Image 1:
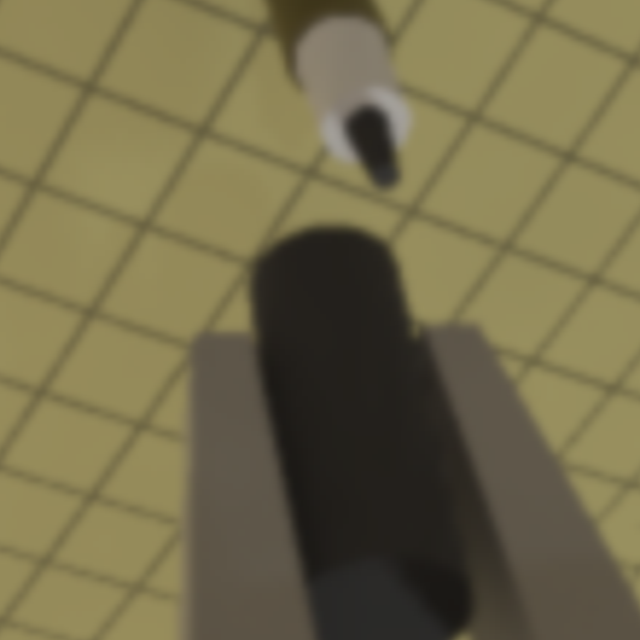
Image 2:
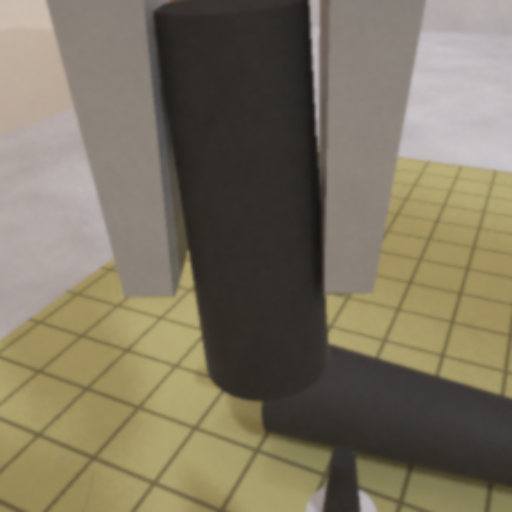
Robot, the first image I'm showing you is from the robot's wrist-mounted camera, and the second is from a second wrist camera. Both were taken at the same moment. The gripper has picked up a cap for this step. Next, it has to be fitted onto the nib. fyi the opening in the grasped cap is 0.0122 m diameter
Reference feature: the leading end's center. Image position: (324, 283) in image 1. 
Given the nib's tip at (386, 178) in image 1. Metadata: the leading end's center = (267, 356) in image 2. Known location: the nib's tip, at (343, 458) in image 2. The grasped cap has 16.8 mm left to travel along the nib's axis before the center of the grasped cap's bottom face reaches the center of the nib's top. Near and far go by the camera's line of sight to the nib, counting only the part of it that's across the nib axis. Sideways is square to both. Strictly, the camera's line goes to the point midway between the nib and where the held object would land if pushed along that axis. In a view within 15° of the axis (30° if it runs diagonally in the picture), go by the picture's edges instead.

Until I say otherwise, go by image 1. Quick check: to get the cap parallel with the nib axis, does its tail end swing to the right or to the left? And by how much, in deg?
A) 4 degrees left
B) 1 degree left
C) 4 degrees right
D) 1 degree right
C
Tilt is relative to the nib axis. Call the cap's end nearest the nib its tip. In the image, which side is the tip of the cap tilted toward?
Right
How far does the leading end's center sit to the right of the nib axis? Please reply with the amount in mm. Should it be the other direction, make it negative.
-9.1
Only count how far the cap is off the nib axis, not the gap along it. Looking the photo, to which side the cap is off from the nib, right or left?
Left
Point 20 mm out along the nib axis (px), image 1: (429, 294)
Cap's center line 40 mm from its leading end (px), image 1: (376, 606)
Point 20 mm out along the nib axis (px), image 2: (347, 330)
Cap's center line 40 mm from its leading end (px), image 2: (232, 16)
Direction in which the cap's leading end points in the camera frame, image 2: [0.07, 0.92, 0.37]
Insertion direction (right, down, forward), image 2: [0.01, 0.94, 0.35]
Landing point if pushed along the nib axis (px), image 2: (270, 463)
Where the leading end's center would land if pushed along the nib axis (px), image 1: (296, 184)
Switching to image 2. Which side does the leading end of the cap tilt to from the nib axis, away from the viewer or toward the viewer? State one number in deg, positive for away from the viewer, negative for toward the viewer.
+1
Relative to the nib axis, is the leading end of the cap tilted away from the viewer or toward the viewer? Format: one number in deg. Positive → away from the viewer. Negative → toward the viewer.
+1
